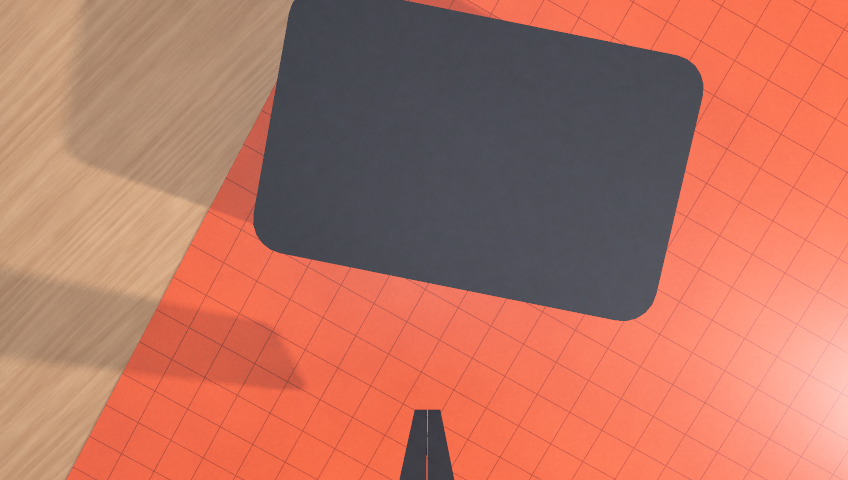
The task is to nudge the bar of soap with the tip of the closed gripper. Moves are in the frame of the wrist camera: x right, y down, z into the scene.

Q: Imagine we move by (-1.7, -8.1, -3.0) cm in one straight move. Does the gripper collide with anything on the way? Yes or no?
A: No

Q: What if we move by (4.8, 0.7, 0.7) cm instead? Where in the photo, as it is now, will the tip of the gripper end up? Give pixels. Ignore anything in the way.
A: (607, 446)
